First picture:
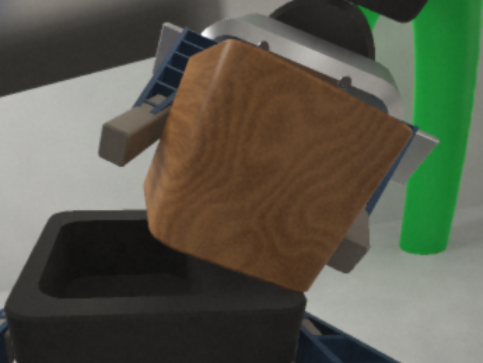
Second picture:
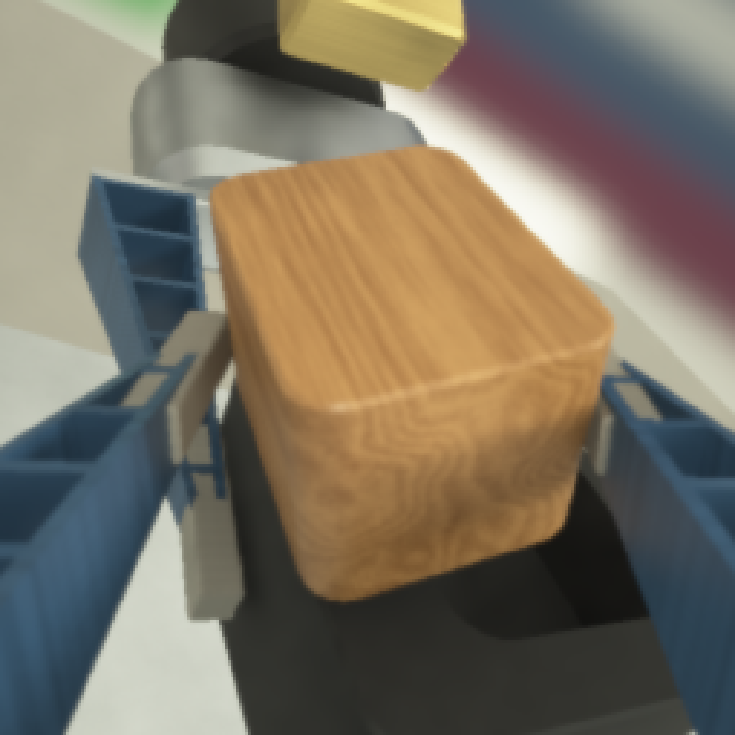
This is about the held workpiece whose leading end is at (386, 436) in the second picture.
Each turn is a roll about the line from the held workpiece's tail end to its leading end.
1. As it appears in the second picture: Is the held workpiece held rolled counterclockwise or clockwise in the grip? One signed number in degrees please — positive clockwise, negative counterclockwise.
-21
